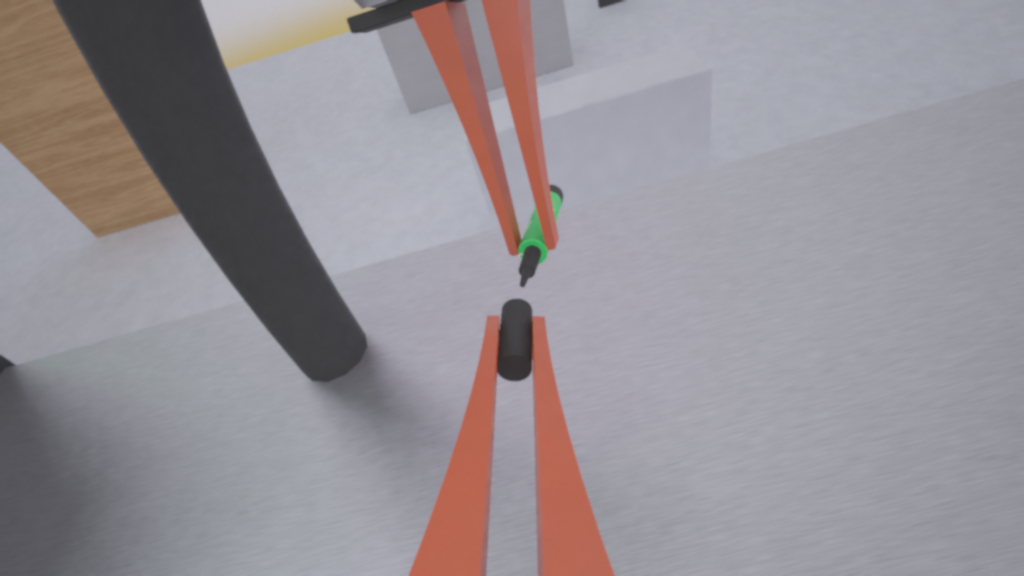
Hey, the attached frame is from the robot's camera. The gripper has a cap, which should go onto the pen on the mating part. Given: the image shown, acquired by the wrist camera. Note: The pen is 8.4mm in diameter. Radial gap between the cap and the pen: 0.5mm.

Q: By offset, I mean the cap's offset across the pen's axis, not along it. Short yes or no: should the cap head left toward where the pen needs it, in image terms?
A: Yes
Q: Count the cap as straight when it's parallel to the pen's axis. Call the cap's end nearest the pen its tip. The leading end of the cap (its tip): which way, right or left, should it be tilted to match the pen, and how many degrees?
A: Right, 9°
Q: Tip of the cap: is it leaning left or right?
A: Left.
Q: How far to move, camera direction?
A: 1.2 mm away from the camera.
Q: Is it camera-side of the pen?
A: Yes.
